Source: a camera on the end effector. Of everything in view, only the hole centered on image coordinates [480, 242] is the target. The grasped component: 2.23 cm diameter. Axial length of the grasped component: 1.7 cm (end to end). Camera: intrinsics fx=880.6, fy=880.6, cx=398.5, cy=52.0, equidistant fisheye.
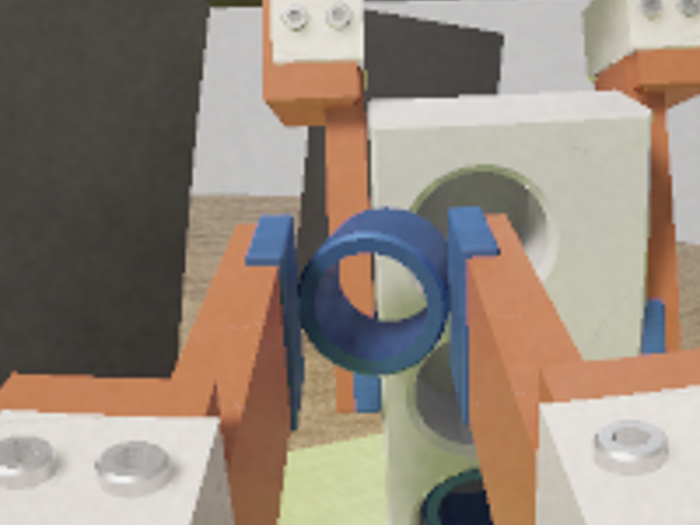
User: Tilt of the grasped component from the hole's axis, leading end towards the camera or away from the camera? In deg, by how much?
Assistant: 7° away
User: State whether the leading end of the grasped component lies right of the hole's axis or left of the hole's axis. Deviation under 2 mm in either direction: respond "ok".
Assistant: left
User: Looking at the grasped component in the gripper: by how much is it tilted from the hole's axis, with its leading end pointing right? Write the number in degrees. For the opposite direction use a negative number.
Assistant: 9
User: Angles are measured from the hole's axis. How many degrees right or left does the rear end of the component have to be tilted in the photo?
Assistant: 9° right.
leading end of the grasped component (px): (388, 273)
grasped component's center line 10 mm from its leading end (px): (378, 292)
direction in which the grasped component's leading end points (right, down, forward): [0.14, -0.04, 0.99]
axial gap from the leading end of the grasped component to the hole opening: 11.2 mm
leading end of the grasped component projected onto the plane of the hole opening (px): (386, 250)
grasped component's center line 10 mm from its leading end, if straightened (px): (390, 296)
